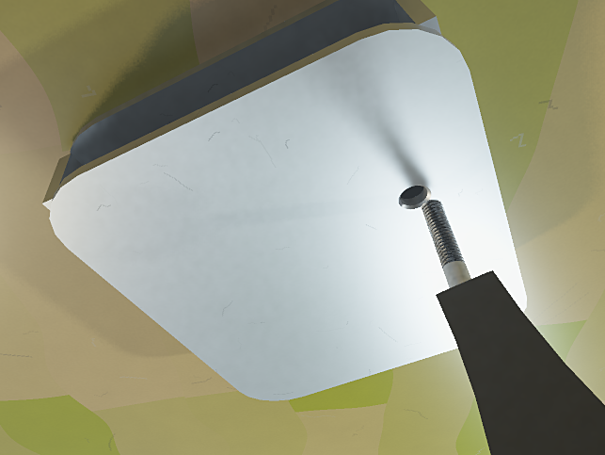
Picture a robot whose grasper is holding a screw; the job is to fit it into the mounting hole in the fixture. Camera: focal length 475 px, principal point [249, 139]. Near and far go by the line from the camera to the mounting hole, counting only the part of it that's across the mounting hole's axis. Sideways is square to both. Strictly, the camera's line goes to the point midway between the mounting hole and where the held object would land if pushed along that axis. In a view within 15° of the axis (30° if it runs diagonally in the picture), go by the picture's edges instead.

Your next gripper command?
Swing the screw's tail end 6° right and 6° closer to the camera, pivoting on its tip. Shift the screw 2 mm left and 2 mm closer to the camera. Then slide it straight in.
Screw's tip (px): [431, 204]
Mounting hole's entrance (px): [414, 197]
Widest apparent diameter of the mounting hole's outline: 29 px
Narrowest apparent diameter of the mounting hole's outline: 19 px
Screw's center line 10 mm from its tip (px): [448, 250]
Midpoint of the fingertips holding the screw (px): [478, 309]
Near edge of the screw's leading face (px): [428, 199]
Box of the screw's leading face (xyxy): [420, 198, 442, 211]
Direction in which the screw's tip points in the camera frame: [-0.03, -0.71, 0.70]
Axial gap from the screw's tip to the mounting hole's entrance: 2 mm
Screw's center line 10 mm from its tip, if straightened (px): [453, 245]
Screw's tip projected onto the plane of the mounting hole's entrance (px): [427, 198]
